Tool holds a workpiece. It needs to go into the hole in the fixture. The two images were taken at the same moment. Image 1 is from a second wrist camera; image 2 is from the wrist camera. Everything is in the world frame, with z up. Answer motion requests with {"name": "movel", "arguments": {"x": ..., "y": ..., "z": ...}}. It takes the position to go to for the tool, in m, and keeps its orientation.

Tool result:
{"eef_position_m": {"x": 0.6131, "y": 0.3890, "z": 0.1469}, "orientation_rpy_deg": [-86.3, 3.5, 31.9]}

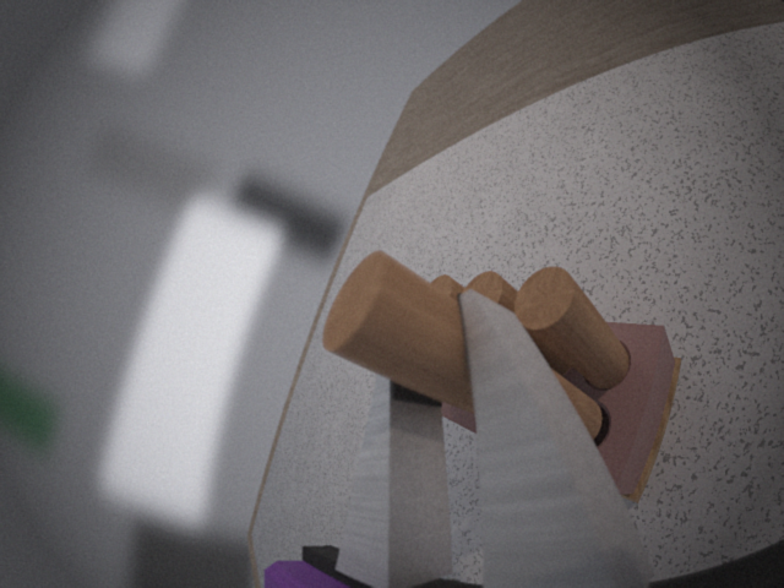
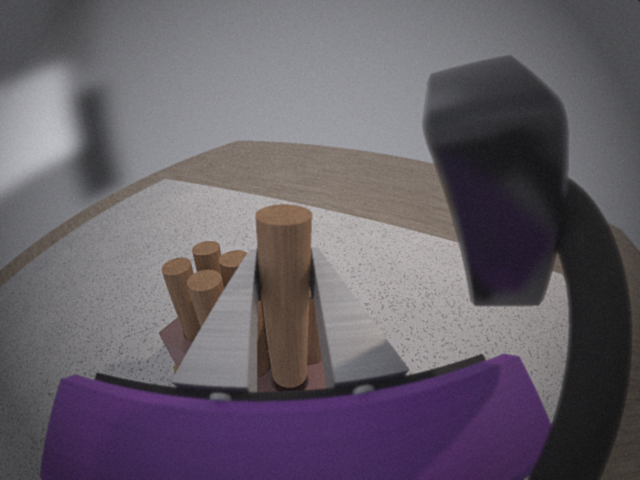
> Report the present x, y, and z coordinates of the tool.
{"x": 0.6131, "y": 0.3890, "z": 0.1469}
